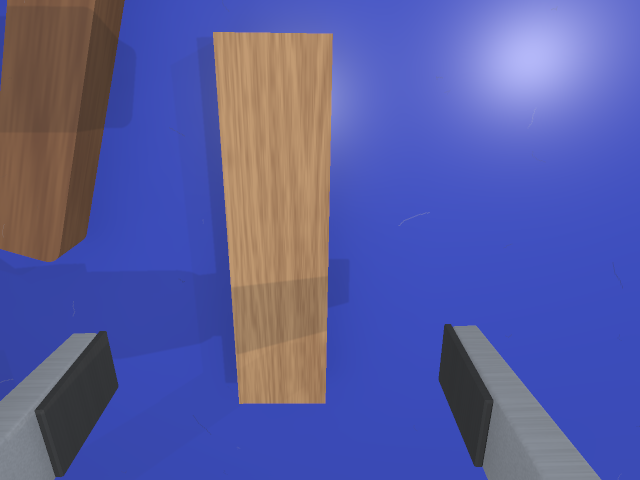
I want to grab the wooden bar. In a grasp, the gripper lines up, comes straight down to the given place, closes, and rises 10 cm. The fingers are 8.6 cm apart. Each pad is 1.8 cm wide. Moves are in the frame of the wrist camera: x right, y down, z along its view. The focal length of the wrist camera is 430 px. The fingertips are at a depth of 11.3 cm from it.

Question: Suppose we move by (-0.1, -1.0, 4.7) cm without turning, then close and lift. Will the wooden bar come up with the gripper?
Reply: Yes.

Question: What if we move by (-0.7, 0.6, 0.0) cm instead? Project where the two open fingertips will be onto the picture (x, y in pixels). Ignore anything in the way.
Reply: (87, 380) and (414, 373)
